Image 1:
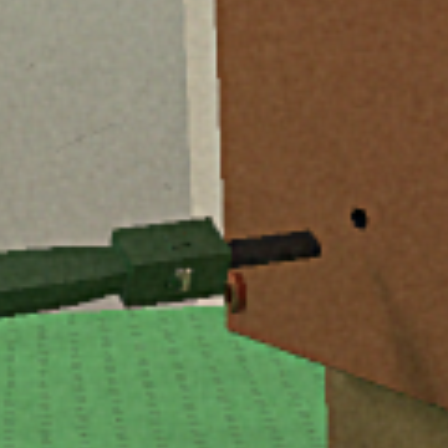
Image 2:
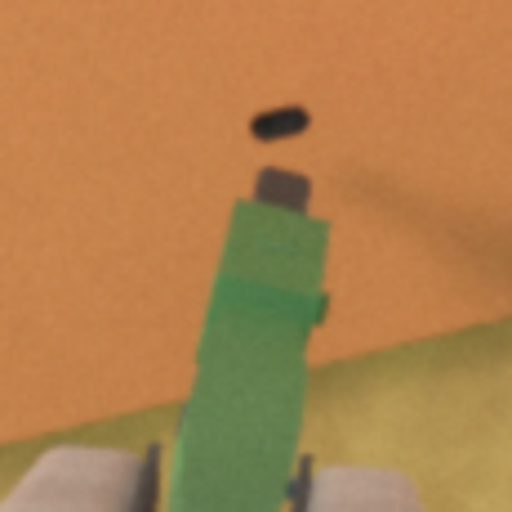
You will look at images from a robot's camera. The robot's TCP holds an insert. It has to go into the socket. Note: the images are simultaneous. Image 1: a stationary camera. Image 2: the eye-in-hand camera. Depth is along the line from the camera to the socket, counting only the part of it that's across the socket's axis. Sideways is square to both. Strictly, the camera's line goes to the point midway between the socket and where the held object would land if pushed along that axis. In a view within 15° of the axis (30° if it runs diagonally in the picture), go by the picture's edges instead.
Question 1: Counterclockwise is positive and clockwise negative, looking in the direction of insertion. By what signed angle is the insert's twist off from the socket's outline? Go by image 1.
-32°
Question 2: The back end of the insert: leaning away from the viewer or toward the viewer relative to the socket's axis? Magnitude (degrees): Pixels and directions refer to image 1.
toward, 2°
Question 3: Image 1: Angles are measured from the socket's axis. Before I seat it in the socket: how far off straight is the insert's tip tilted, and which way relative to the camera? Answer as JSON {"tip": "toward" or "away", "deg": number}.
{"tip": "away", "deg": 2}
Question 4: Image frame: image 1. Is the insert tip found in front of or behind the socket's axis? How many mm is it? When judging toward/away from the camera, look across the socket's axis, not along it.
0 mm
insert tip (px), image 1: (314, 243)
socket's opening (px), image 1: (359, 218)
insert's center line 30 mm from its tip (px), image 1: (55, 277)
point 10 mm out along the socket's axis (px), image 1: (274, 225)
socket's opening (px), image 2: (280, 123)
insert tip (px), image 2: (284, 181)
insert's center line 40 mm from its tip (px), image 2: (232, 471)
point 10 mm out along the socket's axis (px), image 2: (260, 176)
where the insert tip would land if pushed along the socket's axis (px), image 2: (294, 152)
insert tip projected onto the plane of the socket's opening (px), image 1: (361, 239)
